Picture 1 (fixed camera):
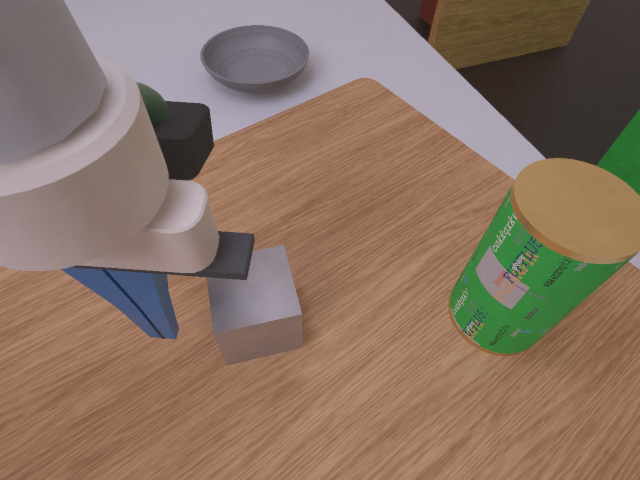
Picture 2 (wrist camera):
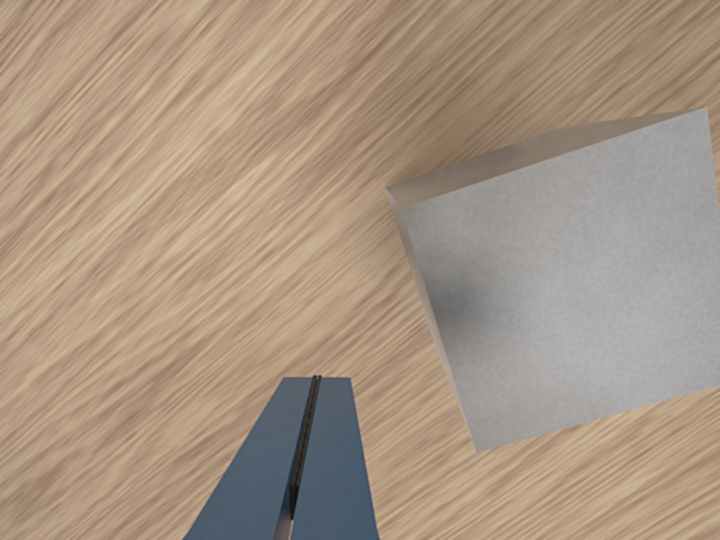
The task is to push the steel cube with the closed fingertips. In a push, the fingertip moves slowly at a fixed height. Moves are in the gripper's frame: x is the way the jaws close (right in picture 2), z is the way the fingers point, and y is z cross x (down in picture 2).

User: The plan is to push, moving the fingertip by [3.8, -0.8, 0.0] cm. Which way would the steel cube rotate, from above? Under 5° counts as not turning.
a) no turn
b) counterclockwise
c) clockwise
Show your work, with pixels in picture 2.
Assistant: The push goes from [317, 387] to [482, 356].
In picture 2, it goes mostly right.
The center of mass is at [526, 263]. Projected to the push's height, it's at [541, 274].
The push's line passes below the center of mass.
Pushing right, below the center of mass, turns it counterclockwise.
Answer: b

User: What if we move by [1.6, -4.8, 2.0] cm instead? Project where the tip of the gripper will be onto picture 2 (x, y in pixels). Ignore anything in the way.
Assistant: [384, 176]

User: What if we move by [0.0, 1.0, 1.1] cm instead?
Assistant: [322, 399]

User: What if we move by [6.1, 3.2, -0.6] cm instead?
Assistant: [569, 520]

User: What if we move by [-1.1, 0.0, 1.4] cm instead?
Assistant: [282, 360]

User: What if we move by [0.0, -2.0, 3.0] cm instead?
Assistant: [326, 273]

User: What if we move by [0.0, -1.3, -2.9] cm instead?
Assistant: [299, 406]

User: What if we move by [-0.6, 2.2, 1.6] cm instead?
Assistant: [305, 428]
